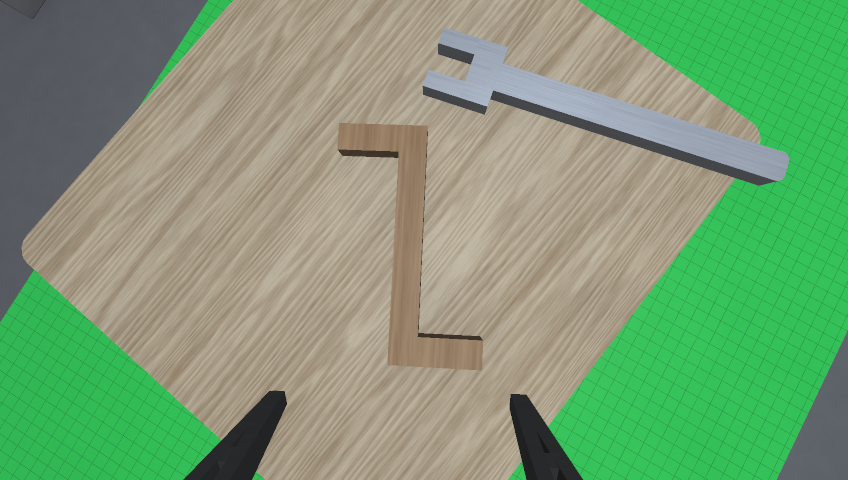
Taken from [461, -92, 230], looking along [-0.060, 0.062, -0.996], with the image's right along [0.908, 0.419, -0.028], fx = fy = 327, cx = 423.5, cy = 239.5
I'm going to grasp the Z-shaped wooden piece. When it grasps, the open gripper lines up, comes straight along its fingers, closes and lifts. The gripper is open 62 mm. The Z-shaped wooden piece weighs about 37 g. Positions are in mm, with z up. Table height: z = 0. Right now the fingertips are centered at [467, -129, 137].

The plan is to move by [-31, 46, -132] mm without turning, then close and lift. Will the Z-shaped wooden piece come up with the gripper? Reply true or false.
true

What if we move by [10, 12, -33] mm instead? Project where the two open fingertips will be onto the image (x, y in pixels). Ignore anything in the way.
[361, 345] and [527, 347]

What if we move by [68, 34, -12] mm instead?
[545, 377] and [751, 380]

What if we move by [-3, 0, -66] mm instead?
[341, 339] and [471, 341]

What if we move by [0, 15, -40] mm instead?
[346, 323] and [501, 324]

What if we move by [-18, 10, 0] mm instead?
[243, 337] and [462, 339]

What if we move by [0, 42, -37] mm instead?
[374, 261] and [531, 262]

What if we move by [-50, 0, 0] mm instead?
[132, 320] and [346, 322]
